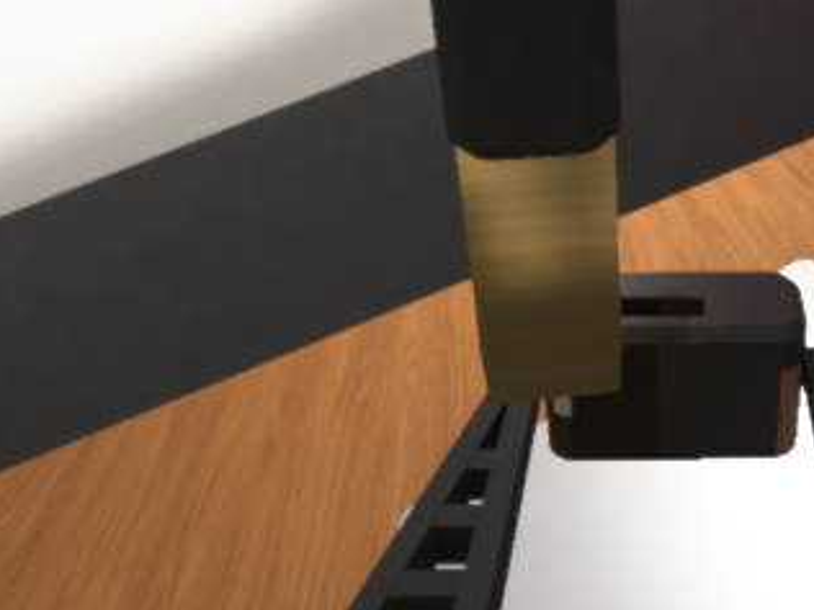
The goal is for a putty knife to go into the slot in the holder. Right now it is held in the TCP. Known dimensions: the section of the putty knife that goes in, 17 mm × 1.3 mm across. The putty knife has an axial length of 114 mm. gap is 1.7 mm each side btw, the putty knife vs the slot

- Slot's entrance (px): [635, 307]
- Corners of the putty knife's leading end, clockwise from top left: [491, 401], [619, 387], [619, 391], [490, 404]
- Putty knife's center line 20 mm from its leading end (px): [545, 260]
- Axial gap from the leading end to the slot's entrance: 2.2 mm
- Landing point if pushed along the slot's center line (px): [557, 409]
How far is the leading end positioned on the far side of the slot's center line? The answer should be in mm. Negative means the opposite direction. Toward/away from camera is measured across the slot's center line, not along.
-20.2
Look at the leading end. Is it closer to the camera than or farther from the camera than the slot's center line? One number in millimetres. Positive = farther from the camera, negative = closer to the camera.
-20.2
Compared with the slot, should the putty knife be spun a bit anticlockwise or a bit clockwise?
clockwise
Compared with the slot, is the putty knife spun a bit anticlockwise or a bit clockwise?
anticlockwise
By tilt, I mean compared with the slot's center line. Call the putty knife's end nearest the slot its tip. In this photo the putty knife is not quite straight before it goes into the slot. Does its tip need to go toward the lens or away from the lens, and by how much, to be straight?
Away from the lens, 2°
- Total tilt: 2°
